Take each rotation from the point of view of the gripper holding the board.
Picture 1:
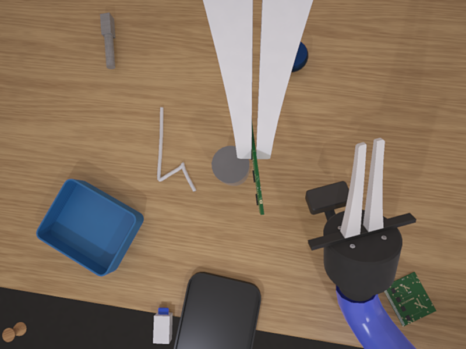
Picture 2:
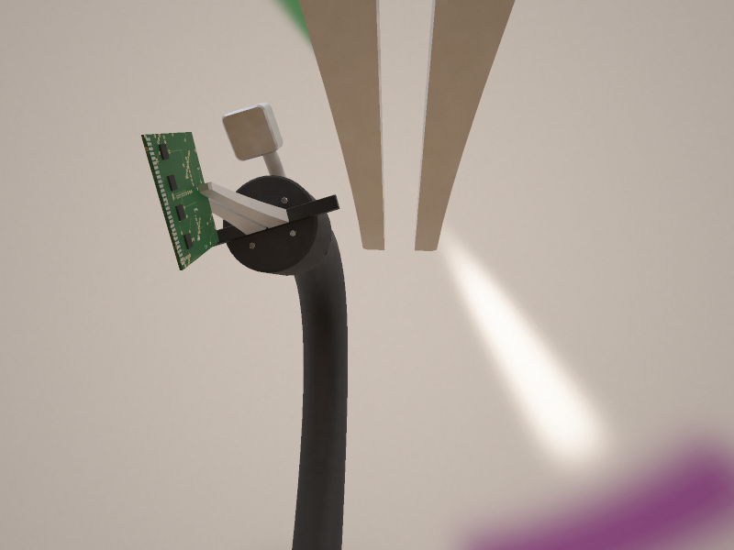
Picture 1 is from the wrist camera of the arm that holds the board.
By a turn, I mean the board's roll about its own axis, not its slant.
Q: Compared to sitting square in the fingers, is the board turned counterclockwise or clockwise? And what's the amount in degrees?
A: Counterclockwise, 9 deg
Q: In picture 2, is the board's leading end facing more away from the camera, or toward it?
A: Toward
